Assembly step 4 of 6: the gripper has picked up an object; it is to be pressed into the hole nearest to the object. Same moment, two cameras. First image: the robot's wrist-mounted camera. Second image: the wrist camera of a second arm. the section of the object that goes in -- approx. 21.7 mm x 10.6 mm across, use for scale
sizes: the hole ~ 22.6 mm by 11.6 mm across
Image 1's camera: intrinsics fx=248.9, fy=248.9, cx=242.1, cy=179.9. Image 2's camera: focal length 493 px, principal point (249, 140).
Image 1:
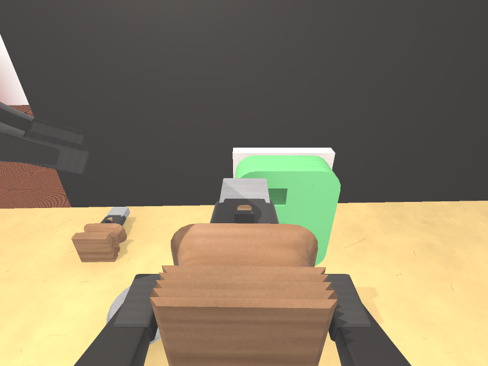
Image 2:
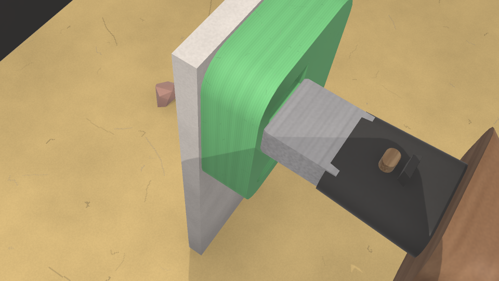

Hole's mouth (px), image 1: (265, 197)
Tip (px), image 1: (244, 186)
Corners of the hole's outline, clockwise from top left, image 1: (245, 188), (287, 188), (285, 206), (245, 206)
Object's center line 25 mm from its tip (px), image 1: (244, 216)
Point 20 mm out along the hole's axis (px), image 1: (269, 220)
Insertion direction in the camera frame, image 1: [0.00, -0.49, 0.87]
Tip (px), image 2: (282, 113)
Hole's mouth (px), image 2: (287, 97)
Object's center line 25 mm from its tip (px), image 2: (360, 160)
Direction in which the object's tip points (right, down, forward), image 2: [-0.82, -0.52, 0.23]
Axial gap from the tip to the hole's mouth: 4 mm
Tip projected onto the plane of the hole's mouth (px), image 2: (270, 106)
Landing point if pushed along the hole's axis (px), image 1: (244, 183)

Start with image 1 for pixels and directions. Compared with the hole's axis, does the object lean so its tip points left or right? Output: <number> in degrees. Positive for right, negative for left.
1

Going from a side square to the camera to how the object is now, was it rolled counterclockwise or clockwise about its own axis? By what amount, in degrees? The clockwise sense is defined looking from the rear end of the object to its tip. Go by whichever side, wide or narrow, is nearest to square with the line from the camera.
0°

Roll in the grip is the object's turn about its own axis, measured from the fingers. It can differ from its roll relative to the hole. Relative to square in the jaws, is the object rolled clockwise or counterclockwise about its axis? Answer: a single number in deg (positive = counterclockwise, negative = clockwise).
0

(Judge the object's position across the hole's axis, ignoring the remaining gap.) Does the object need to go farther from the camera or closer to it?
Farther from the camera, by 10 mm.

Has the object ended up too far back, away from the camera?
No

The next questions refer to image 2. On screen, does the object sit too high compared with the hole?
No

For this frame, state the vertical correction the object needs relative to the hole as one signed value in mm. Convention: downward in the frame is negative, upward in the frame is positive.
+5 mm

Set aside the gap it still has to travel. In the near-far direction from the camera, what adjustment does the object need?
Move it farther from the camera.

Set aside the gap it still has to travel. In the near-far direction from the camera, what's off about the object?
It's too near the camera.
